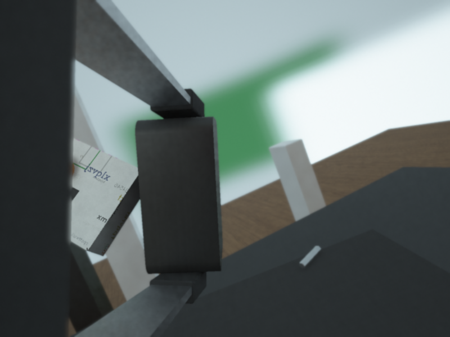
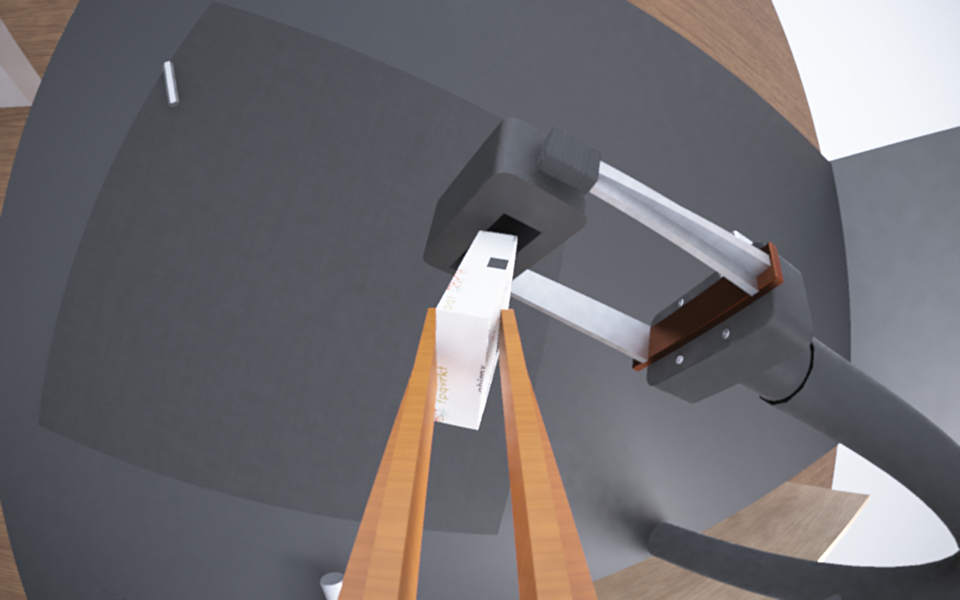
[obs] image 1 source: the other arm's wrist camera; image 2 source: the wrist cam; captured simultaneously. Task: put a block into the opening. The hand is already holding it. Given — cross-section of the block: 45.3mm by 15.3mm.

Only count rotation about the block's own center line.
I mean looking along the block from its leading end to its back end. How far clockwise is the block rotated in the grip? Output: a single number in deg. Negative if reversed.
-3

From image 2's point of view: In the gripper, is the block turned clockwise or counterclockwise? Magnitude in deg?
Clockwise, 3 deg

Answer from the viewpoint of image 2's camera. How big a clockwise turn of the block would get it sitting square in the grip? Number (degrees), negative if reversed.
-3

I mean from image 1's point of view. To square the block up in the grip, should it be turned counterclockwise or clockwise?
Clockwise
